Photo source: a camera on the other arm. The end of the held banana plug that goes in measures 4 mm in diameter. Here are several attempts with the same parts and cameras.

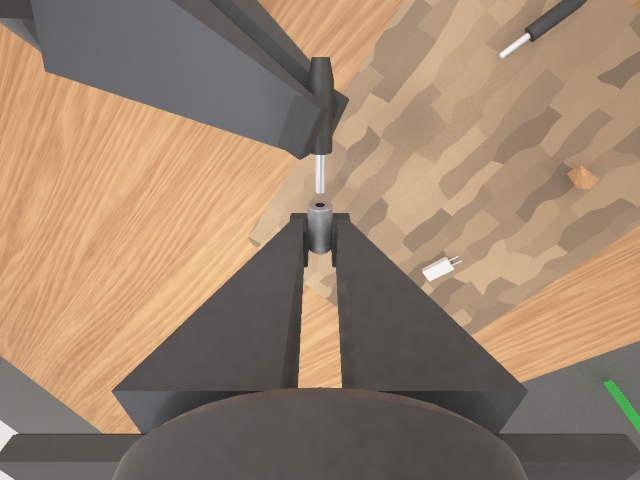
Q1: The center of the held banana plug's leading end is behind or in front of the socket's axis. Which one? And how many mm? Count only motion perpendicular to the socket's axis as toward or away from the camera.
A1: 0.0 mm
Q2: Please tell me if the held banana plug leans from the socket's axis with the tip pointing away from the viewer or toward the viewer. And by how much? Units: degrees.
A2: 0 deg
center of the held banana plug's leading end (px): [320, 192]
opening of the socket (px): [320, 205]
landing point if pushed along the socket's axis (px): [320, 205]

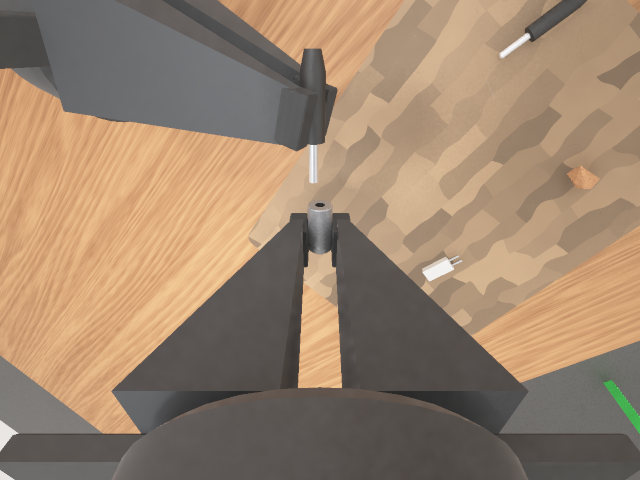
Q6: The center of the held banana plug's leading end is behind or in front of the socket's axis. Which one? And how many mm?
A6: 5.5 mm behind
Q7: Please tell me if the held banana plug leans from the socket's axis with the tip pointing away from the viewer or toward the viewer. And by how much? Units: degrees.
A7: 0 deg
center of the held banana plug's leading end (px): [313, 182]
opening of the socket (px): [320, 205]
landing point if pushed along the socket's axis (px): [313, 199]

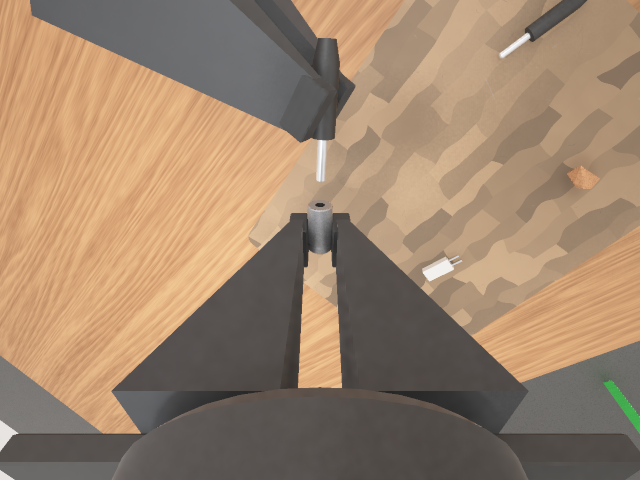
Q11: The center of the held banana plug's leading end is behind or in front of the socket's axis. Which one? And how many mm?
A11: 0.0 mm
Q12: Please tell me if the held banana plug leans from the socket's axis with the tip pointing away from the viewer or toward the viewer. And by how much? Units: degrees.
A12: 2 deg toward
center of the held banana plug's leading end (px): [320, 181]
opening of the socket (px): [320, 205]
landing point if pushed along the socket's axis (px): [320, 205]

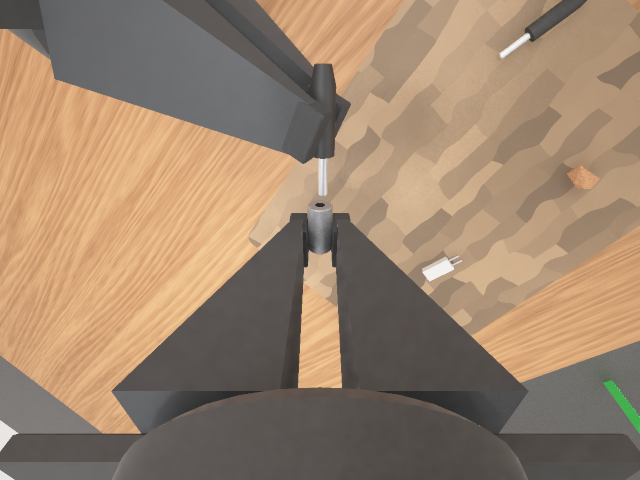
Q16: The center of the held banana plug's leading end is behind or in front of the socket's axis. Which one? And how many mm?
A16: 2.4 mm behind
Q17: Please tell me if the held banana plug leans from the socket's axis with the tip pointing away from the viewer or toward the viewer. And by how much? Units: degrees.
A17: 1 deg away
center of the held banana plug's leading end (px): [322, 194]
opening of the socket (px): [320, 205]
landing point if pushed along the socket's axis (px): [322, 202]

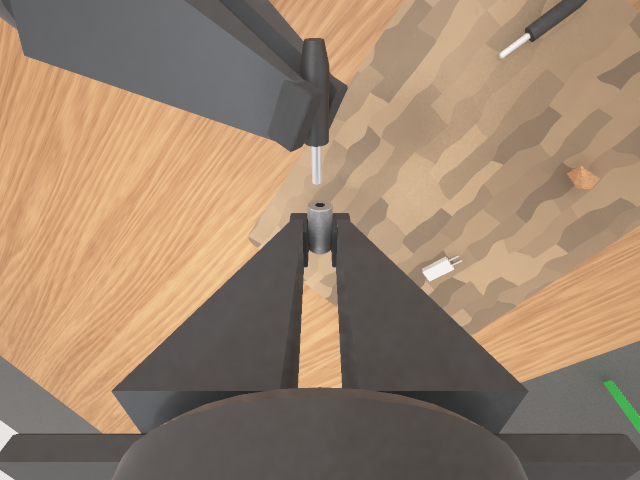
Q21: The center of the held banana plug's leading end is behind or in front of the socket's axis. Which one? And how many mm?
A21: 2.5 mm in front
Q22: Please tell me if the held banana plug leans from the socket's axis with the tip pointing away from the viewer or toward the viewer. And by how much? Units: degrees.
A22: 8 deg away
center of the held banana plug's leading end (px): [317, 183]
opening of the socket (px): [320, 205]
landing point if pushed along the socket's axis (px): [317, 207]

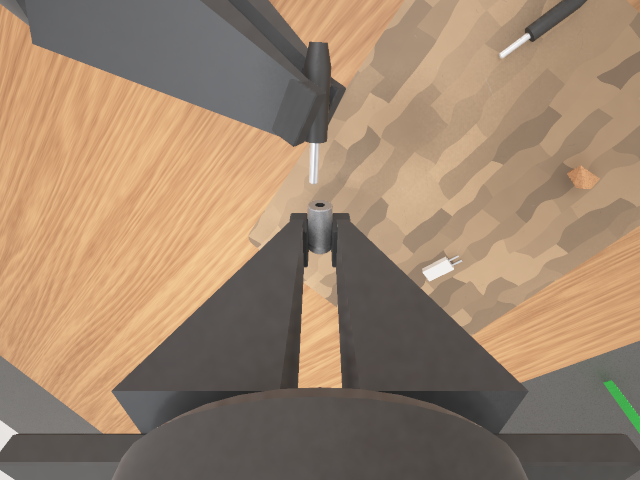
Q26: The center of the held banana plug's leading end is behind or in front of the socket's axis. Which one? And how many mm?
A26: 0.3 mm behind
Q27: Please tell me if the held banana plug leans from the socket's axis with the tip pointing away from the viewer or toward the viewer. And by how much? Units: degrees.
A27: 1 deg toward
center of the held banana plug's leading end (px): [313, 183]
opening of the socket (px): [320, 205]
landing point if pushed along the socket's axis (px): [313, 204]

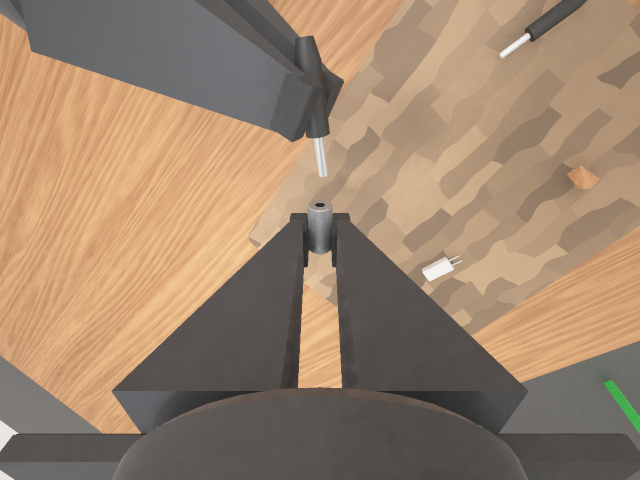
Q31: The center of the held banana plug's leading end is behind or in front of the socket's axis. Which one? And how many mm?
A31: 3.3 mm behind
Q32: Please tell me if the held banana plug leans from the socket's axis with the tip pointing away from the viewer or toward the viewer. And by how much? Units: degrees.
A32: 3 deg away
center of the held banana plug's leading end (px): [323, 176]
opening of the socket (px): [320, 205]
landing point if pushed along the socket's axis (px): [323, 201]

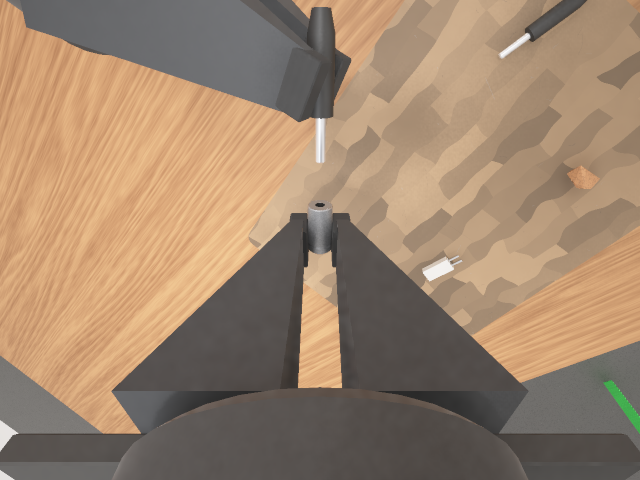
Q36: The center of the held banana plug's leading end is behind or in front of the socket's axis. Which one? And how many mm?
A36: 0.1 mm behind
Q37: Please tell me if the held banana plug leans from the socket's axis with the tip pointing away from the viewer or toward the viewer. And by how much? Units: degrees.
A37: 0 deg
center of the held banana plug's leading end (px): [320, 162]
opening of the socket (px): [320, 205]
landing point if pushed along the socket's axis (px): [320, 204]
